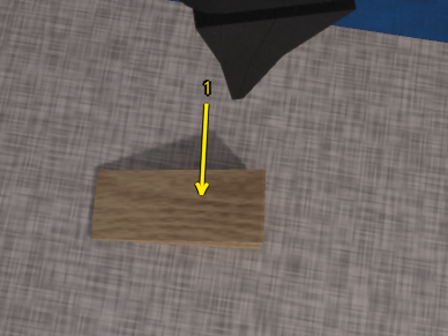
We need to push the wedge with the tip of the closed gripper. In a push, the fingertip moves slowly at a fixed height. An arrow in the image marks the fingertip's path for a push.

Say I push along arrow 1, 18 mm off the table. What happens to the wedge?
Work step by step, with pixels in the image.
The push goes from [206, 104] to [201, 193].
In the image, it goes mostly down.
The center of mass is at [199, 208].
The push's line passes through the center of mass.
Pushing down, through the center of mass, slides it with almost no turn.
Answer: It slides along with almost no turn.
